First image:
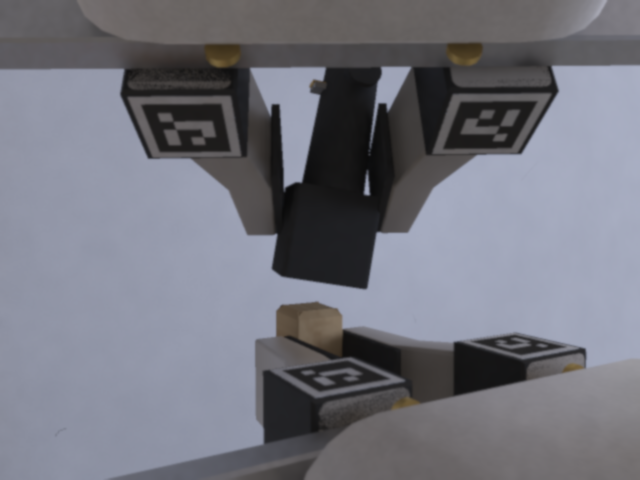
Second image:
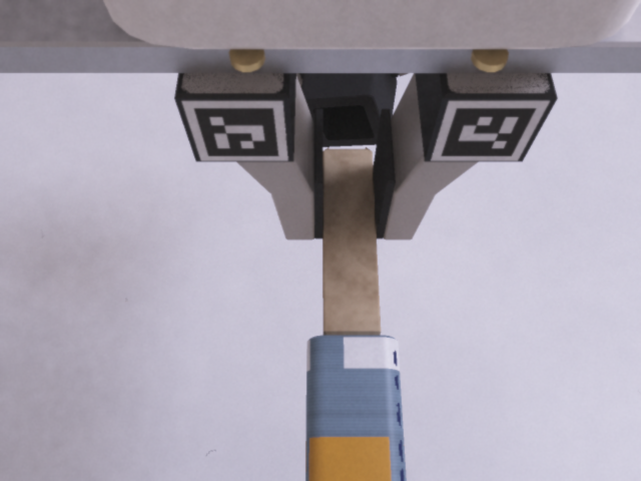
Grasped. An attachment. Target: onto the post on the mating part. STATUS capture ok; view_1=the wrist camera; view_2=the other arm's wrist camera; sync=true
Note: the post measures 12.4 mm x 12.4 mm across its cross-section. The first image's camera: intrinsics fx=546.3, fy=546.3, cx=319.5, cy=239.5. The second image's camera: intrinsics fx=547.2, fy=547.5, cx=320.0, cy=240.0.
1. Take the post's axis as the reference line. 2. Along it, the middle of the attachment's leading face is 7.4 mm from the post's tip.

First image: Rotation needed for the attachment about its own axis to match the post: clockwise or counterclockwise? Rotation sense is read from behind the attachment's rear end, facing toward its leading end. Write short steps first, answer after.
Across its leading end, its midline runs from (275, 272) to (357, 285)
Matched to the post, that would run from (278, 274) to (352, 283)
So it's rolled about 18° clockwise
Final answer: Counterclockwise
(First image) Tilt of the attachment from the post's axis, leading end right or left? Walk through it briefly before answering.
Leading end at (316, 279)
30 mm back along its center line: (337, 152)
If it were straight, that would be at (318, 149)
The difference has a component of 19.8 px right
At about 4.31 px/mm, that's 19.8 / 4.31 = 4.6 mm
Its rear end leans asin(4.6 / 30) = 9° that way, so its leading end points left
Final answer: Left
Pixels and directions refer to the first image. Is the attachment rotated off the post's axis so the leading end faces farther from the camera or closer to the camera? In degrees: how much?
Closer, 4 degrees
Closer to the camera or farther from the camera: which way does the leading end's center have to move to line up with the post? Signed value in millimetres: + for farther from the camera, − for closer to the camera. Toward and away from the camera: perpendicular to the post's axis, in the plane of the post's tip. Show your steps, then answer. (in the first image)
The first image: leading end at (316, 279), post at (308, 306)
The second image: leading end at (344, 123), post at (346, 158)
Let g be the gap along the axis, d the offset away from the first image's camera, and s the offset to the right in the first image
s ≈ 1.8 mm
In the first image it looks 6.3 mm out along the axis: 0.98 g + 0.19 d = 6.3
In the second image it looks 8.9 mm out along the axis: 0.83 g - 0.5 d + 0.24 s = 8.9
Solving: g = 7.3 mm, d = -4.7 mm
Final answer: 4.7
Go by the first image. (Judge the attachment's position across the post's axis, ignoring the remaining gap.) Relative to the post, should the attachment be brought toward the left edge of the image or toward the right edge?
It should be brought toward the left edge.
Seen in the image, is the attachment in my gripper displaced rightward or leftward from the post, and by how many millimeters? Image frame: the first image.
Rightward, 1.8 mm
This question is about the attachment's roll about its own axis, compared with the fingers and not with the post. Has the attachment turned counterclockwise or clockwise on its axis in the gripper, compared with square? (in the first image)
Counterclockwise
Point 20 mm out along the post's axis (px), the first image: (309, 224)
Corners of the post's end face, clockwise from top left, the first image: (279, 304), (317, 300), (339, 308), (299, 312)
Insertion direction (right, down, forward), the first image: [-0.01, 1.00, 0.07]
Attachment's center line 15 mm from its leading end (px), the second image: (352, 78)
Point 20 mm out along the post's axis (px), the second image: (344, 97)
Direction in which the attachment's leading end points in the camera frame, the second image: [-0.17, 0.89, -0.42]
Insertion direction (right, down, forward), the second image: [0.00, 0.90, -0.43]
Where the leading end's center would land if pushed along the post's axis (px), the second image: (344, 147)
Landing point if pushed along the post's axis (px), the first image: (316, 310)
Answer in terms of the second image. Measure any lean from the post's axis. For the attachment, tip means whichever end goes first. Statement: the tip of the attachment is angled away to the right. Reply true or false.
false
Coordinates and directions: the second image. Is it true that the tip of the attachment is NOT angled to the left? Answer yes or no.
no
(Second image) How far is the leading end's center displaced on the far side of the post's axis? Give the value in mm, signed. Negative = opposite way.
-5.0
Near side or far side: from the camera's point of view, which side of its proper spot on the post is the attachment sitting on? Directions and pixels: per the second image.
Near side
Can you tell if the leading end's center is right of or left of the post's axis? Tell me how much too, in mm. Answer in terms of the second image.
Left, 0.4 mm
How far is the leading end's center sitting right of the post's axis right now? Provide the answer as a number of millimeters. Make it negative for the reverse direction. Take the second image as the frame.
-0.4
